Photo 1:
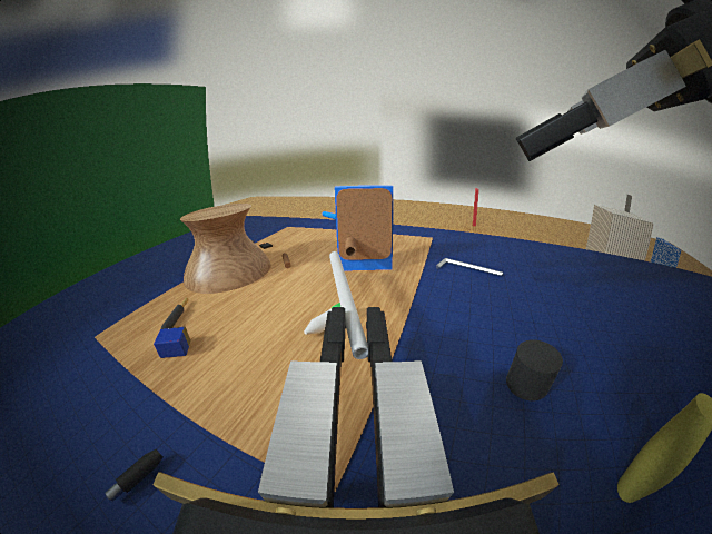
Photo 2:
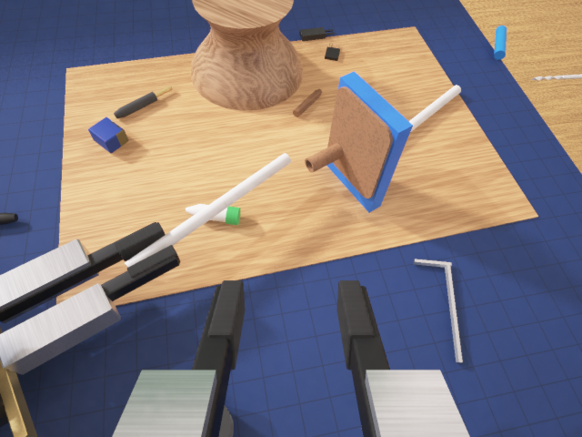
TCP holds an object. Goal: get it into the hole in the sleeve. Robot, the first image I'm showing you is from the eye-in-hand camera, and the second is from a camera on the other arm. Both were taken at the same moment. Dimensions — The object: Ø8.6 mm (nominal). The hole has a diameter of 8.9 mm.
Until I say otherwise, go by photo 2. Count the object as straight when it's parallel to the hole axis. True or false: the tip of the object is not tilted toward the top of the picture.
False

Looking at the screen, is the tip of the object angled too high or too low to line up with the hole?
Too high

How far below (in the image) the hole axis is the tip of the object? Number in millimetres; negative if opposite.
-12

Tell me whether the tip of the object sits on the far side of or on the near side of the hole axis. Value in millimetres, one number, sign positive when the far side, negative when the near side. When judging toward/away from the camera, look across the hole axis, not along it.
8

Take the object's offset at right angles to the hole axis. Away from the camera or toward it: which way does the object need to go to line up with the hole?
toward

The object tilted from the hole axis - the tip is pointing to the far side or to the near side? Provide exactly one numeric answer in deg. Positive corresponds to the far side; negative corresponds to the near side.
6

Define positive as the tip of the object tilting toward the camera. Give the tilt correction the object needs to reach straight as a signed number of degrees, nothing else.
6
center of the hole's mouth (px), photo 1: [350, 251]
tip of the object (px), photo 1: [334, 256]
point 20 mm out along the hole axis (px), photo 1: [350, 259]
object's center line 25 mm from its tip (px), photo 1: [337, 266]
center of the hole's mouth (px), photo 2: [309, 165]
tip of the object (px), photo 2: [287, 158]
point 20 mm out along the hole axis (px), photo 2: [286, 176]
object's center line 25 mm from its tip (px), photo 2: [262, 175]
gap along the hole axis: 10 mm
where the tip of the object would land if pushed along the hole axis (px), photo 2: [298, 152]
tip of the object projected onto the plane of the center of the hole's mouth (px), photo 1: [335, 252]

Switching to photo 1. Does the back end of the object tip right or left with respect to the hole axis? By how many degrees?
9° right

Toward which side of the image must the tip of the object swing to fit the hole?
Right
